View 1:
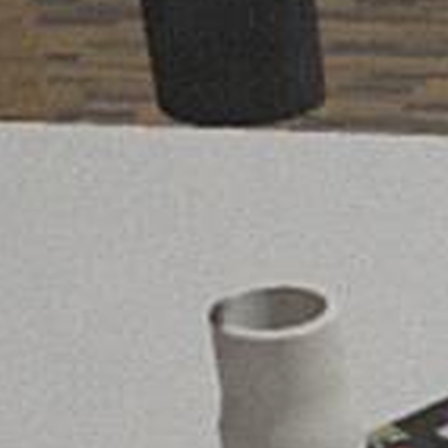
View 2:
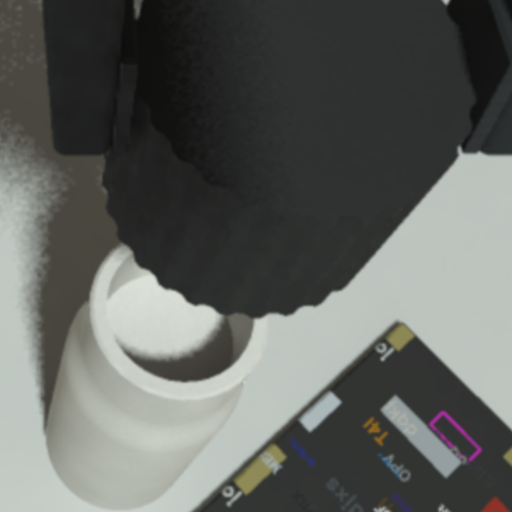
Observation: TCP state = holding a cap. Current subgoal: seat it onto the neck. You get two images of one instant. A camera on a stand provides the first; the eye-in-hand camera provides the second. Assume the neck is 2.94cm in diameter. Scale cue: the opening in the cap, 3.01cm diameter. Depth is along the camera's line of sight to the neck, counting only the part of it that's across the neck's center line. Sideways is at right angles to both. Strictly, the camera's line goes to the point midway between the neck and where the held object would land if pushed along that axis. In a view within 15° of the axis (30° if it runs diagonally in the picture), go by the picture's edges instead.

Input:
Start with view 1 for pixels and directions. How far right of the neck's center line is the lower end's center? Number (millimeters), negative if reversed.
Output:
-0.3
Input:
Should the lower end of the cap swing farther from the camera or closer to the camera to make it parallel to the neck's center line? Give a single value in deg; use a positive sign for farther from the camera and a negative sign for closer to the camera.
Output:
0.1
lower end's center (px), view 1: [243, 100]
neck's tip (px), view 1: [274, 308]
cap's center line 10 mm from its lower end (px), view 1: [236, 53]
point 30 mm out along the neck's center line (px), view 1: [256, 183]
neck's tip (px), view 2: [180, 308]
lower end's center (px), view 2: [242, 182]
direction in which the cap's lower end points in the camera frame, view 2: [-0.04, 0.47, 0.88]
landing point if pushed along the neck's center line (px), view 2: [180, 307]
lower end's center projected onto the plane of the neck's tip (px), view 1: [273, 308]
